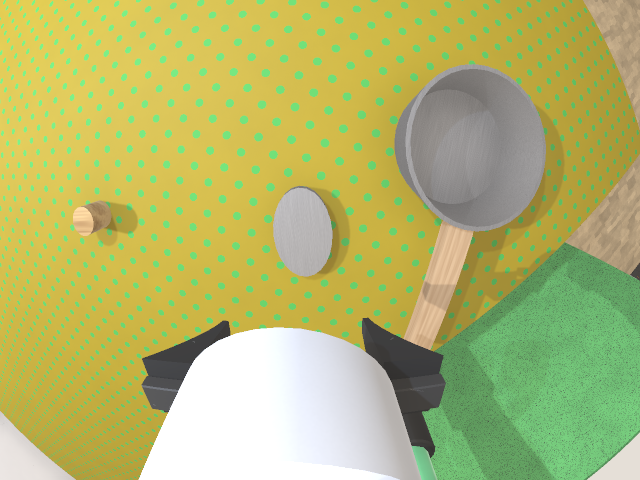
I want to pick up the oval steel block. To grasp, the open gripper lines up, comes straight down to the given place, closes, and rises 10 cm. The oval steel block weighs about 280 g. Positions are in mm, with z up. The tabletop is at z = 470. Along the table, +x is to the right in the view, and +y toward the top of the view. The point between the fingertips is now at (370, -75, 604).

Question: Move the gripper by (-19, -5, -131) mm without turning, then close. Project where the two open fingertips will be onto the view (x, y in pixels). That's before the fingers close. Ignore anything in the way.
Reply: (245, 248) and (316, 246)

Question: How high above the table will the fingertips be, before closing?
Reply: 3 mm

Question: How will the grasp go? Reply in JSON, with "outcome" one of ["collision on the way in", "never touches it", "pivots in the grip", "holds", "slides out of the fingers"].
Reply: {"outcome": "collision on the way in"}

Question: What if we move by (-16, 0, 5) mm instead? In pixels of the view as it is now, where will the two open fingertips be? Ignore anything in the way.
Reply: (194, 331) and (327, 332)

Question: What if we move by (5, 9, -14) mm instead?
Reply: (242, 296) and (368, 292)

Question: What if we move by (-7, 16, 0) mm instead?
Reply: (209, 297) and (347, 294)

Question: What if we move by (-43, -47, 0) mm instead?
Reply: (170, 389) and (274, 396)

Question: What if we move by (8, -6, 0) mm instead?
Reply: (247, 338) and (377, 335)

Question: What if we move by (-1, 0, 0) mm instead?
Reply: (228, 327) and (360, 324)

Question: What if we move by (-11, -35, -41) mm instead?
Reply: (234, 338) and (331, 337)

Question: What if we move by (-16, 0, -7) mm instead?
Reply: (201, 318) and (325, 317)
